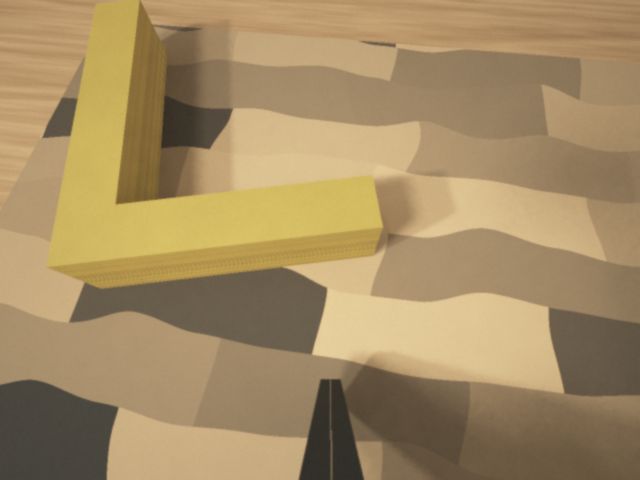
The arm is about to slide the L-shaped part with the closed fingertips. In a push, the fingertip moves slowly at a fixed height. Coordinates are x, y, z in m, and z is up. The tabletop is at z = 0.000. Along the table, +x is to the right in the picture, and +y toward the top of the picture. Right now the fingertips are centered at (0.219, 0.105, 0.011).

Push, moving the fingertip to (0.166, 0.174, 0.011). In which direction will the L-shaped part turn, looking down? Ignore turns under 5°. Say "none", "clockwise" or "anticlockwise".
none

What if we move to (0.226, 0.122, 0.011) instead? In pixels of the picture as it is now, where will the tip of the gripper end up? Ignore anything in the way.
(349, 344)

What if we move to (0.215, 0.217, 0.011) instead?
(320, 136)
